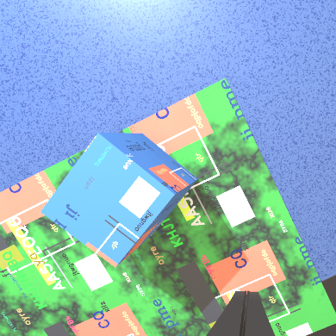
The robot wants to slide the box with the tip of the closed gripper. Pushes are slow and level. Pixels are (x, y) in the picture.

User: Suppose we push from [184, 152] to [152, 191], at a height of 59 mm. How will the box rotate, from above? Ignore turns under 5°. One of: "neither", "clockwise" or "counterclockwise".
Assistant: clockwise

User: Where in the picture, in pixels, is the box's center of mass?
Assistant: [130, 193]

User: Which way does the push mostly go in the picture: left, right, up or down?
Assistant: down
